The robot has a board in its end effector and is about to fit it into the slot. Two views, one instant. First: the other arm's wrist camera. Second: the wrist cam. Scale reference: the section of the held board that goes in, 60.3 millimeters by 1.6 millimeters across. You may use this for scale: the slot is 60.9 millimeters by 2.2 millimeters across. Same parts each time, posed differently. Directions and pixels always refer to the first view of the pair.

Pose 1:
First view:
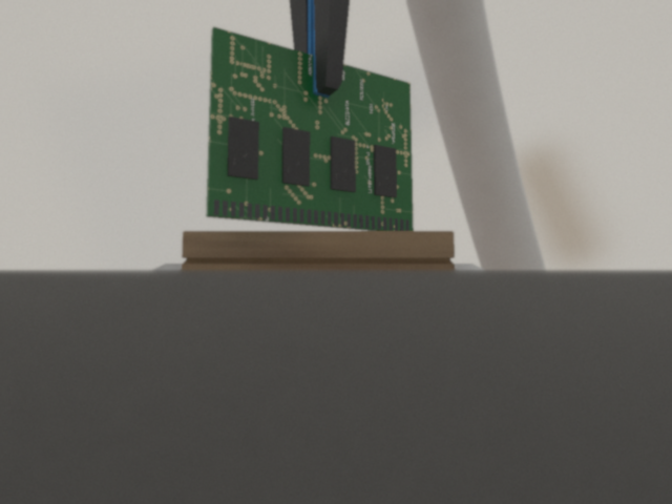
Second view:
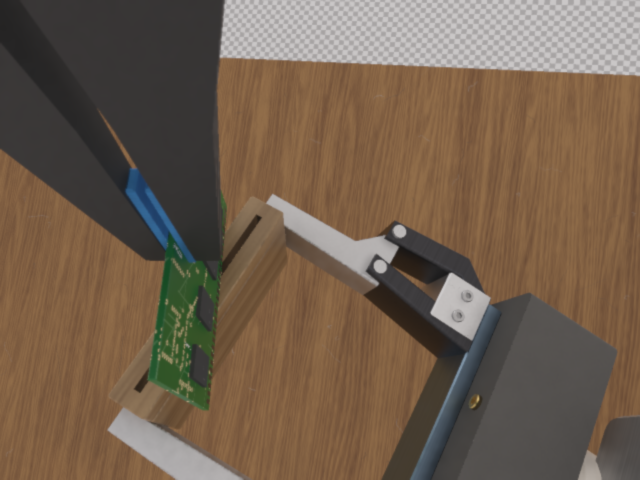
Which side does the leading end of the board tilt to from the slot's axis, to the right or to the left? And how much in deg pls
0°
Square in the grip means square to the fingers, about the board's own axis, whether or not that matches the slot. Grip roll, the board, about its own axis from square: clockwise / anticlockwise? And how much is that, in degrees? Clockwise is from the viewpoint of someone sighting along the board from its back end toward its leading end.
0°
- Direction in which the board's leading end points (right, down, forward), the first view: [0.00, 0.99, -0.11]

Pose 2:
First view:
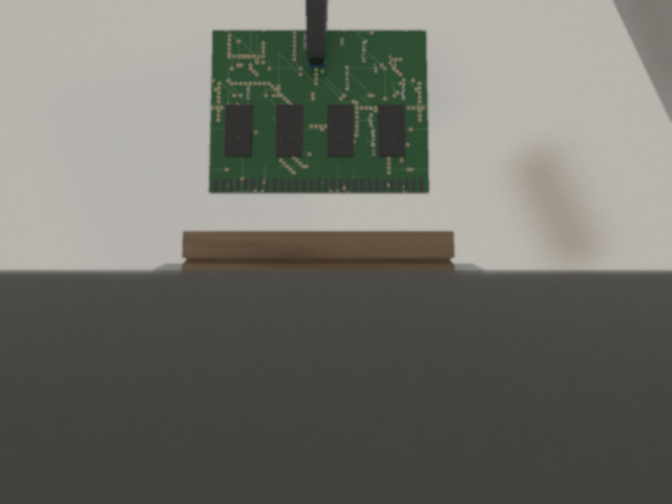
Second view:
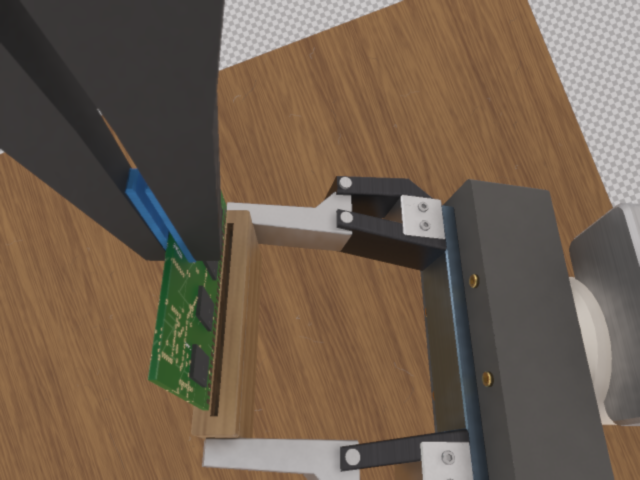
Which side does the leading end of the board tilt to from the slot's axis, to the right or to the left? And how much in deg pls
0°
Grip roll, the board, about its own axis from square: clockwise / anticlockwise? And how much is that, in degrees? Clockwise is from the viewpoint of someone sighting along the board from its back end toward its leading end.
0°
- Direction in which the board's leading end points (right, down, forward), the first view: [0.00, 1.00, -0.09]

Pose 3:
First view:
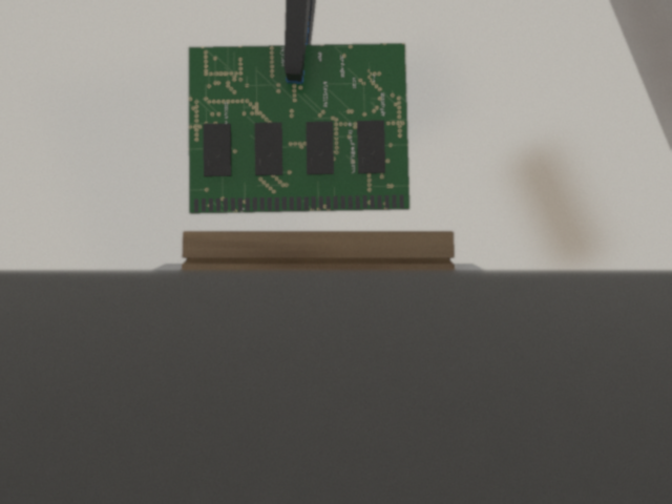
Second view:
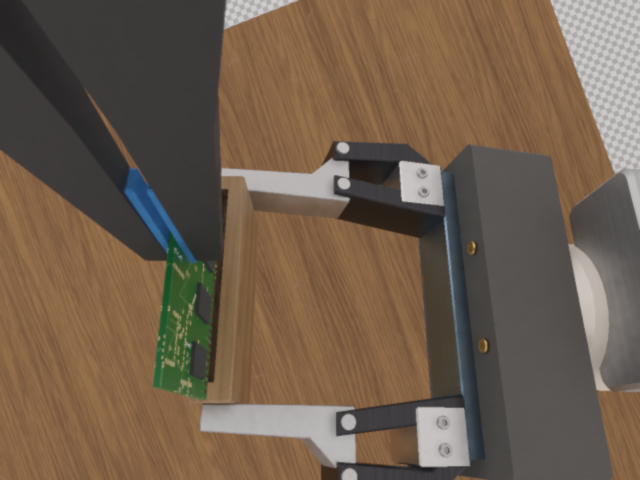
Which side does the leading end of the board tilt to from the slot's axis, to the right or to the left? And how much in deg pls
1° right
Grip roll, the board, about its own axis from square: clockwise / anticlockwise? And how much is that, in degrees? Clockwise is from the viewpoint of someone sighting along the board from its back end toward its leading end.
0°
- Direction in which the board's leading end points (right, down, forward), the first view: [0.02, 1.00, -0.05]

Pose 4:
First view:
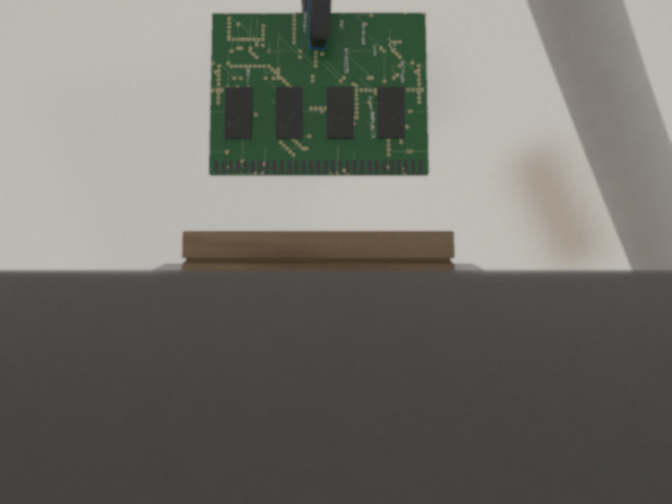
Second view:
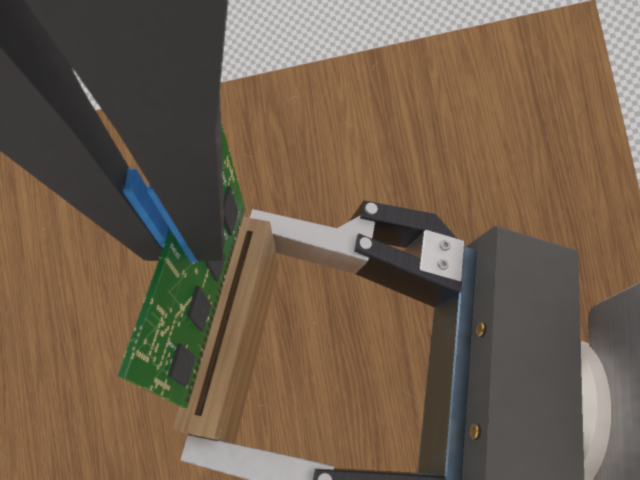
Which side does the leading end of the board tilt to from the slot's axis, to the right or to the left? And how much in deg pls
0°
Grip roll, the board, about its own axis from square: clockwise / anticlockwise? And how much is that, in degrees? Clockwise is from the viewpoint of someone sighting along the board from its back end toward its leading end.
11° clockwise
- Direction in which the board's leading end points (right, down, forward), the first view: [0.00, 1.00, -0.08]

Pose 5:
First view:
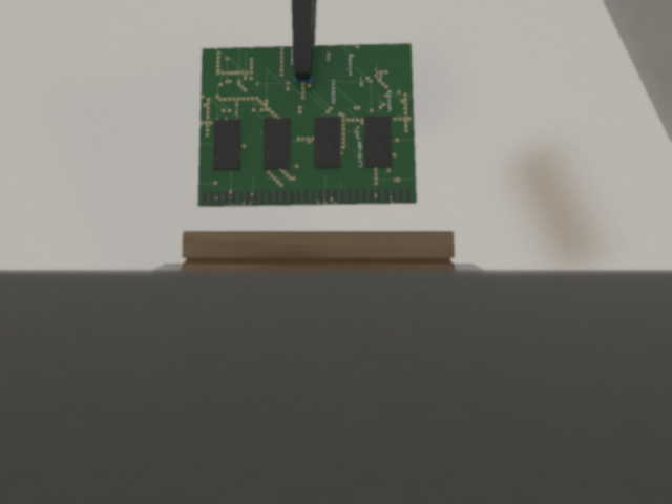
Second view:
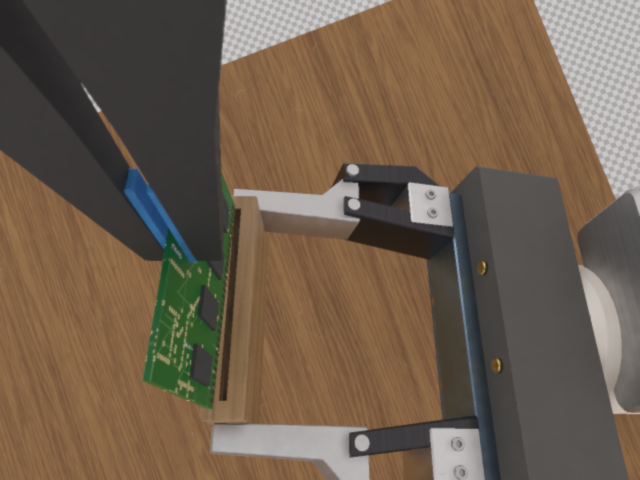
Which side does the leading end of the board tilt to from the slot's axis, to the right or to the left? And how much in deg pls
0°
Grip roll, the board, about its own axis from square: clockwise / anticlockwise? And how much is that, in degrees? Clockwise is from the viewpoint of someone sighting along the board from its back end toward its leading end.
2° clockwise
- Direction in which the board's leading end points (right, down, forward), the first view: [0.01, 0.99, -0.13]
